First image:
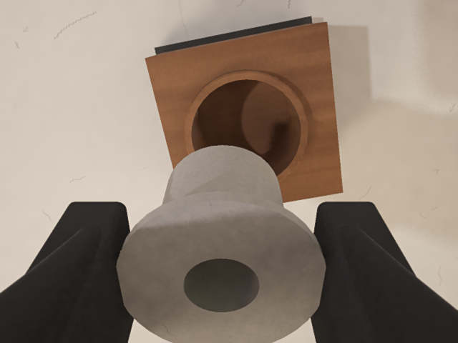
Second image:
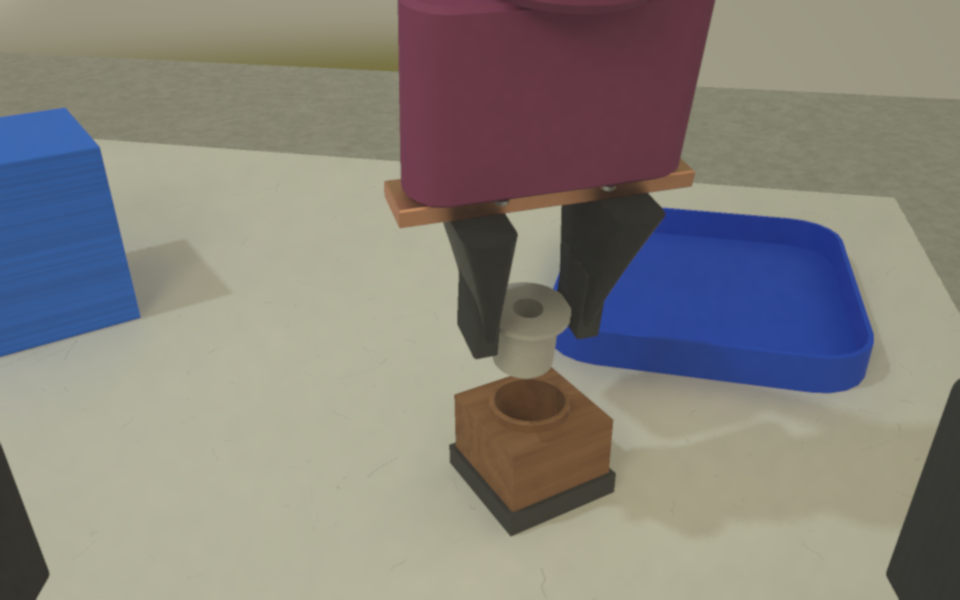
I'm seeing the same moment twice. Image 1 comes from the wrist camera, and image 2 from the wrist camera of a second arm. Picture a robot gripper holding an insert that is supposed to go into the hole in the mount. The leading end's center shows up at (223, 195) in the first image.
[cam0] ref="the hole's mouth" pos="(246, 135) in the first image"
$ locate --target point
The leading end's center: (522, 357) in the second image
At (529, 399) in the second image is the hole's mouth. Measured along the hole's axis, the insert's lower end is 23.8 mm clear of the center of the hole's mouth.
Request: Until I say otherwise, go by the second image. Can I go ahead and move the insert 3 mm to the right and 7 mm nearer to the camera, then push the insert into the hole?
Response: Not yet. That move goes the wrong way. Tilt the insert's back end 4° to the left and 9° further from the camera, pivoting on its leading end. Shift the insert 3 mm to the right and 7 mm further from the camera. Then guide it straight in.
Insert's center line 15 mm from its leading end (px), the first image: (222, 249)
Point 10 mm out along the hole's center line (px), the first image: (248, 146)
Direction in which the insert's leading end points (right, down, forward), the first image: [0.00, -0.50, 0.87]
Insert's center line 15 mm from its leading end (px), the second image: (526, 325)
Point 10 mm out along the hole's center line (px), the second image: (530, 377)
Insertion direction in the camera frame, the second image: [0.01, 0.88, 0.48]
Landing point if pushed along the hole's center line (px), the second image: (521, 410)
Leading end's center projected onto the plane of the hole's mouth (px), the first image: (224, 157)

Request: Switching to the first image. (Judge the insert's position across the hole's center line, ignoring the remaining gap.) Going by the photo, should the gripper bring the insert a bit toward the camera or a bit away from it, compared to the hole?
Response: A bit toward the camera, 5 mm.

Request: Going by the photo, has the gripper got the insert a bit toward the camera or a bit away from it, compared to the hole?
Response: A bit away from the camera, 5 mm.
